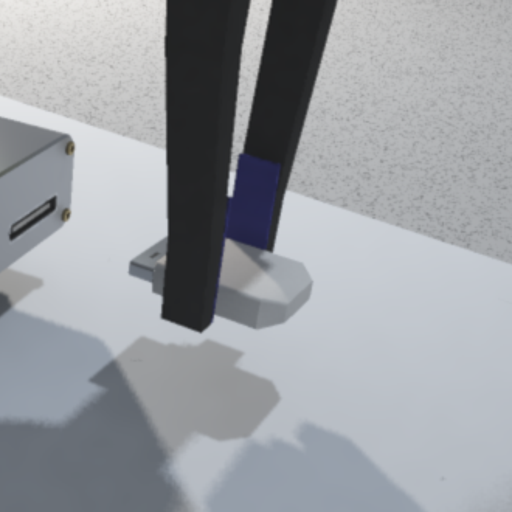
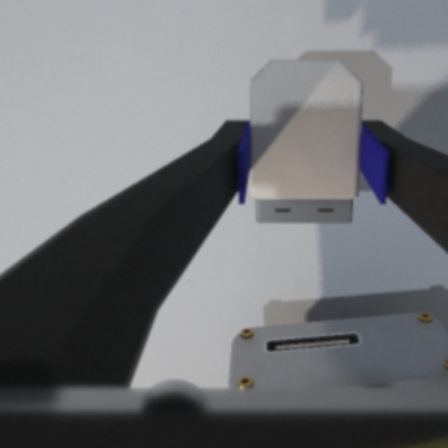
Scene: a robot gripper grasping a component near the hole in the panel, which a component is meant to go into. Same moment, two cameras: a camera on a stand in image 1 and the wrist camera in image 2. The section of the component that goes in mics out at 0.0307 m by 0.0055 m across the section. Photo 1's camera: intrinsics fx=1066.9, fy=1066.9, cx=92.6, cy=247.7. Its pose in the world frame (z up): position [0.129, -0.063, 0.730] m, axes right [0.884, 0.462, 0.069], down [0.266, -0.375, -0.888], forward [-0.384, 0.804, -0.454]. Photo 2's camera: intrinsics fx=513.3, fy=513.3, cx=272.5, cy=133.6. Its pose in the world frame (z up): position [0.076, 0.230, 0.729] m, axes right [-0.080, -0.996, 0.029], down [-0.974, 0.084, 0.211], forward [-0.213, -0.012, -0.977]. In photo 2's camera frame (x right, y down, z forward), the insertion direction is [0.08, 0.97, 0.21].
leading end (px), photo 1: (152, 252)
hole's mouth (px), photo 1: (33, 217)
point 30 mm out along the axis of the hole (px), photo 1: (113, 241)
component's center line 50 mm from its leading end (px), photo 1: (297, 300)
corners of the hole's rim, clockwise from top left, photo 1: (9, 226), (57, 193), (56, 209), (9, 242)
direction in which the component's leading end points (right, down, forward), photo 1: [-0.84, -0.29, 0.45]
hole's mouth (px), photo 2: (312, 342)
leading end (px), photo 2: (303, 219)
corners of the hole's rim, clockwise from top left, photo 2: (266, 341), (356, 333), (360, 343), (266, 352)
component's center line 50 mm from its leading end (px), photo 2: (305, 61)
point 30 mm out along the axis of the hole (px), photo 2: (306, 260)
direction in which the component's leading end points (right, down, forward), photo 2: [0.00, 0.98, 0.21]
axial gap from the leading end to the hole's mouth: 44 mm
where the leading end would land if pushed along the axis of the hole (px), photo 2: (312, 342)
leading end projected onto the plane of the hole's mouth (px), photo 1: (33, 217)

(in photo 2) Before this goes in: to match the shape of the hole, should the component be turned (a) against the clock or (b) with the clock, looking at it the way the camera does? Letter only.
a

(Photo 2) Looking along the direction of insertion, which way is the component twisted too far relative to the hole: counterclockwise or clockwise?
clockwise

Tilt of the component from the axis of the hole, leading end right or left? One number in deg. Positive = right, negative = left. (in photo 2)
-5

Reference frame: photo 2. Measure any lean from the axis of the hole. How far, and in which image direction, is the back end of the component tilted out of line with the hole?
5° to the right

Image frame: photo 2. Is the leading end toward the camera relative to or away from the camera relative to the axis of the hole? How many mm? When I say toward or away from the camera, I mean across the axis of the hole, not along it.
0 mm

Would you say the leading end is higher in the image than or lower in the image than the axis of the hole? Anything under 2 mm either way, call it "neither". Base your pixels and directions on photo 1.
neither
